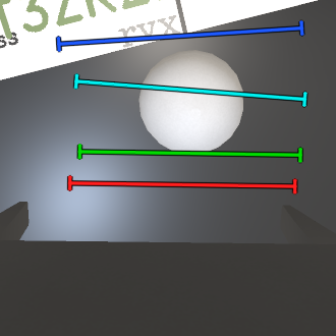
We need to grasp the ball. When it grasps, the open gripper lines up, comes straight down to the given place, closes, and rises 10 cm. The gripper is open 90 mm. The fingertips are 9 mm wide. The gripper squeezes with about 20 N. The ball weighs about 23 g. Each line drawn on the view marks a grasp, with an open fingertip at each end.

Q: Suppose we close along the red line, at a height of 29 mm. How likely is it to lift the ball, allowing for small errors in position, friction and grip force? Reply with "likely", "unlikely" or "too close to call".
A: unlikely
